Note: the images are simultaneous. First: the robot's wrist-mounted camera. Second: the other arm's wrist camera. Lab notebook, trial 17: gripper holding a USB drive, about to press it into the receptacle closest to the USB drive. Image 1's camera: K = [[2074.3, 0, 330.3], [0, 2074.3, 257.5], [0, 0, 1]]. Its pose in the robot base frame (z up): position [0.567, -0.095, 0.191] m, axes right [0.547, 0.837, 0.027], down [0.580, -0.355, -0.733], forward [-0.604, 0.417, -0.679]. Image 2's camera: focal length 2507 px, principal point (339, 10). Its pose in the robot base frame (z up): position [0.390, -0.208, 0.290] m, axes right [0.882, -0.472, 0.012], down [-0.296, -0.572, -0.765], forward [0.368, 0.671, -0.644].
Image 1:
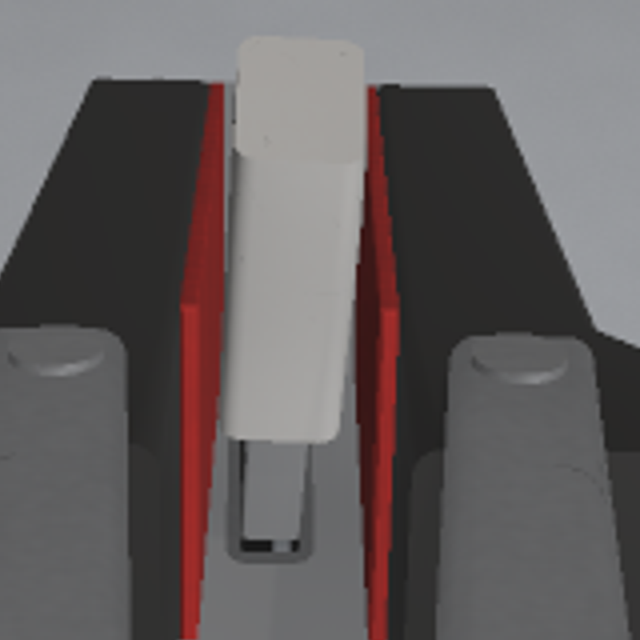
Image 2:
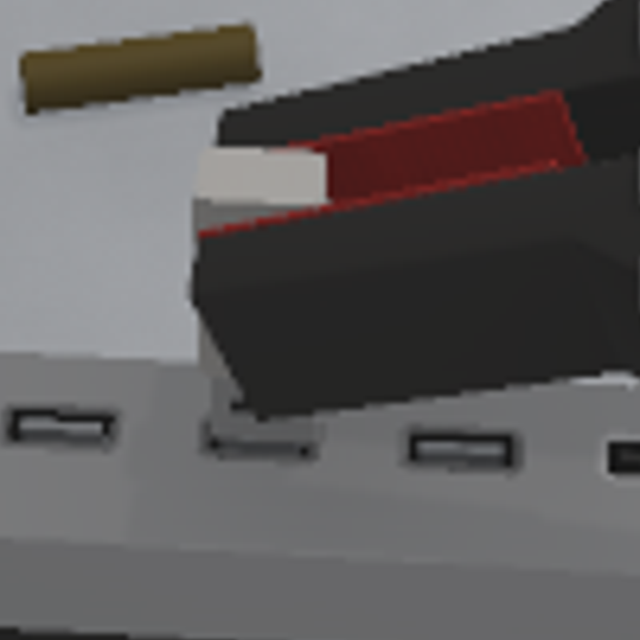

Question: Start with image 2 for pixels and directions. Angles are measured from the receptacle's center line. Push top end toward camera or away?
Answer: toward
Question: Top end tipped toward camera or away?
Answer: away
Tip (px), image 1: (271, 484)
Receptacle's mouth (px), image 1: (270, 492)
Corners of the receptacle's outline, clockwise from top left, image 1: (240, 436), (298, 436), (301, 552), (240, 552)
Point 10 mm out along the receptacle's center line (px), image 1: (271, 407)
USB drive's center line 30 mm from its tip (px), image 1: (293, 198)
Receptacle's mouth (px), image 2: (260, 438)
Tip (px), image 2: (265, 427)
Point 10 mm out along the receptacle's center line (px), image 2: (259, 380)
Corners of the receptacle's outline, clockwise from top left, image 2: (209, 419), (314, 425), (311, 457), (205, 451)
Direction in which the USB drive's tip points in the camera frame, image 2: [0.00, 0.79, 0.61]
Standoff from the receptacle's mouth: 1.8 mm
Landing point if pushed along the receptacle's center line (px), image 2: (265, 438)
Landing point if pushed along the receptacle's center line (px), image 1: (270, 499)
